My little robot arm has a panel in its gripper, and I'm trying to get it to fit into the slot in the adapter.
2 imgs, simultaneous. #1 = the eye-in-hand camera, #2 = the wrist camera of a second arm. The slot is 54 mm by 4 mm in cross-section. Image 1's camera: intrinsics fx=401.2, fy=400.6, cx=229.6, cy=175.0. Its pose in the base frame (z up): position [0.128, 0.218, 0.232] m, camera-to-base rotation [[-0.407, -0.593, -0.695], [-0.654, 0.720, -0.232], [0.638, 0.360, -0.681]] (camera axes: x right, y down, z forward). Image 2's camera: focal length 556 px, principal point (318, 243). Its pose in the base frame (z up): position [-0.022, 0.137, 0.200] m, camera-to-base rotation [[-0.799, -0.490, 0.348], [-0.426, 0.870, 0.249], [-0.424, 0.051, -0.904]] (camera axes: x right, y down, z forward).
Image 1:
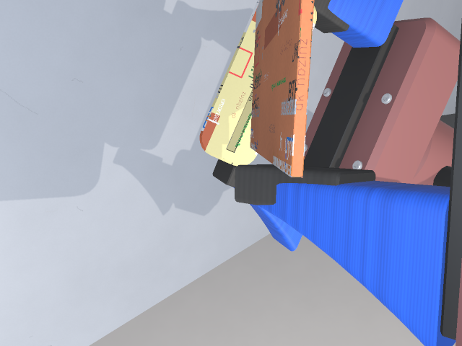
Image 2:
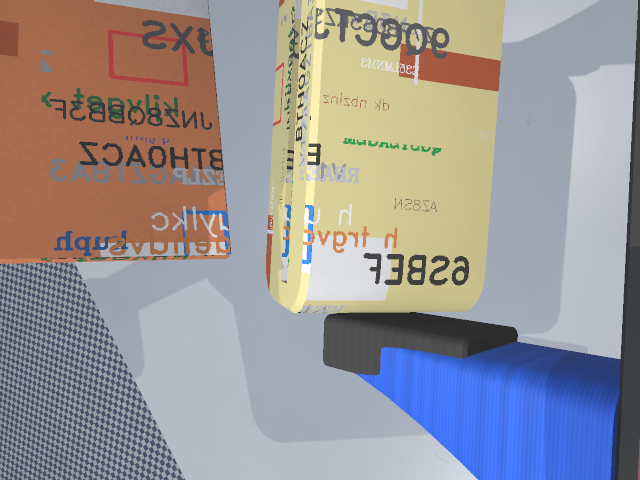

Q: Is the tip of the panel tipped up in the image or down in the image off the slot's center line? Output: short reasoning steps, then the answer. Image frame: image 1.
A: Tip at (256, 80)
50 mm back along its center line: (276, 62)
If it were straight, that would be at (267, 49)
The difference has a component of 12.6 px down in the image
At about 3.83 px/mm, that's 12.6 / 3.83 = 3.3 mm
Its back end leans asin(3.3 / 50) = 4° that way, so its tip points up in the image
=> Up
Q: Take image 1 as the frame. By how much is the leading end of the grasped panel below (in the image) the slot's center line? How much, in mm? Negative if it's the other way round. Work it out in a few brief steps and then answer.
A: Tip at (256, 80), slot at (255, 92)
Gap along the axis ≈ 13.2 mm
Pushed straight in, it lands at (254, 85)
Its miss has a component of 7.1 px up in the image
Scale that way ≈ 2.39 px/mm
Offset = 7.1 / 2.39 = 3.0 mm
=> -3.0
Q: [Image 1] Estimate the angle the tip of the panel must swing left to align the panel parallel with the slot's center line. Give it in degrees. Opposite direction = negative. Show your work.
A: Tip at (256, 80)
50 mm back along its center line: (276, 62)
If it were straight, that would be at (267, 49)
The difference has a component of 9.3 px right
At about 3.77 px/mm, that's 9.3 / 3.77 = 2.5 mm
Its back end leans asin(2.5 / 50) = 3° that way, so its tip points left
=> -3
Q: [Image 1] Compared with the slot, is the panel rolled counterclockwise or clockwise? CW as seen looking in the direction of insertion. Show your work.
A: Across its tip, its midline runs from (252, 147) to (259, 10)
Matched to the slot, that would run from (228, 142) to (284, 16)
So it's rolled about 22° counterclockwise
=> Counterclockwise
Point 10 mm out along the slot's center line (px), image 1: (257, 89)
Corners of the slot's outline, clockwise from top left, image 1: (277, 31), (286, 35), (234, 153), (225, 149)
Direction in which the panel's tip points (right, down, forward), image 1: [-0.05, -0.14, 0.99]
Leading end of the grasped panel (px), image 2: (217, 113)
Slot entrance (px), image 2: (291, 133)
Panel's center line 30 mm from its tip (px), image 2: (23, 97)
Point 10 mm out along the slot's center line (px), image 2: (236, 127)
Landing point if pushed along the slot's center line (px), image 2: (289, 121)
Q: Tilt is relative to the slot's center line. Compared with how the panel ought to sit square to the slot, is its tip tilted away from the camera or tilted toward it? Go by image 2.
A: Away from the camera
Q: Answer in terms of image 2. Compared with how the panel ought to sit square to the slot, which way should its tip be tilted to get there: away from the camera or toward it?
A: Toward it
